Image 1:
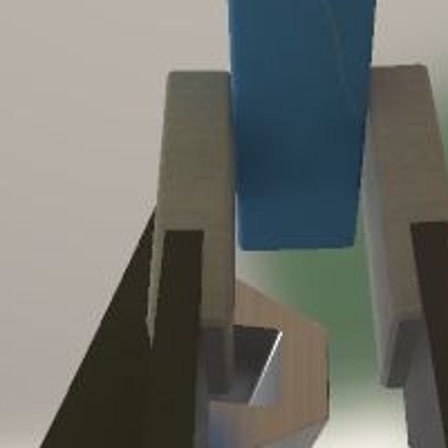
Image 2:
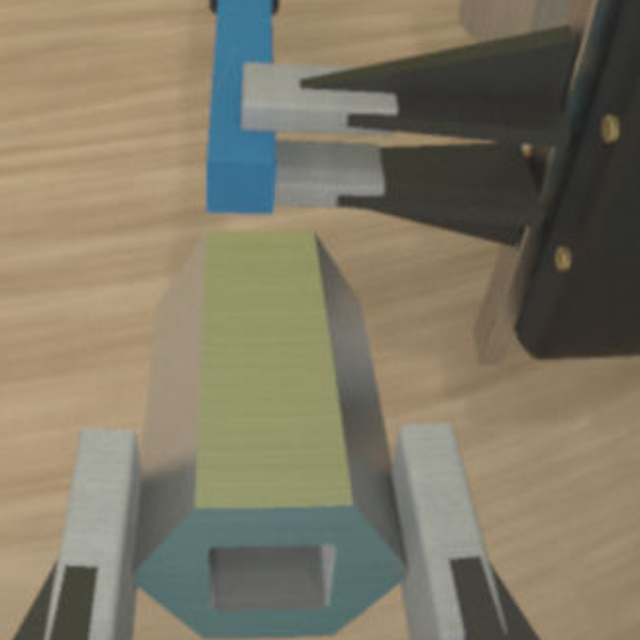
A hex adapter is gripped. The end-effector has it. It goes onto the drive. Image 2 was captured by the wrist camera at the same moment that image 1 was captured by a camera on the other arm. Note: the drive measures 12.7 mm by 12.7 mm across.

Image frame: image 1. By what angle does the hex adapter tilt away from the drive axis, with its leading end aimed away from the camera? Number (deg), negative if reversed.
+1
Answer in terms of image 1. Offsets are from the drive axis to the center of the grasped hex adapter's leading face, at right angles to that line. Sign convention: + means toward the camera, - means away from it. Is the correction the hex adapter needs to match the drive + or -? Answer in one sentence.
The correction is -.
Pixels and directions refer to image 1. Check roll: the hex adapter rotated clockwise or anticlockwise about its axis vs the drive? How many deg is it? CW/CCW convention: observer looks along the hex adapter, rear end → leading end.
anticlockwise, 2°
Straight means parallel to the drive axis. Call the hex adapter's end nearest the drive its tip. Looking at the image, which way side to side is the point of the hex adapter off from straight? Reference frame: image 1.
Right
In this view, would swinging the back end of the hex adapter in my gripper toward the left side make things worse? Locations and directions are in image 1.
Yes
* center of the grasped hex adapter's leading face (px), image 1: (232, 362)
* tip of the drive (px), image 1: (294, 205)
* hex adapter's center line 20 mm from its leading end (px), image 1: (210, 420)
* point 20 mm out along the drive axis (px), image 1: (292, 293)
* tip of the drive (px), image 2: (240, 189)
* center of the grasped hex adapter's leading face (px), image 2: (259, 302)
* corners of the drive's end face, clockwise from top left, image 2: (206, 161), (276, 163), (273, 214), (205, 212)
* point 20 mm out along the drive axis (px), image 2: (238, 268)
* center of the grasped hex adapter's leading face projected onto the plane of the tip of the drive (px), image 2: (259, 157)
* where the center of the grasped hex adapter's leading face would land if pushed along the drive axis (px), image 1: (224, 227)
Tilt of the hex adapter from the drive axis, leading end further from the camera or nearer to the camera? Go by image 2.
further
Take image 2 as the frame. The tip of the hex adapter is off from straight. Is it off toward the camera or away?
away
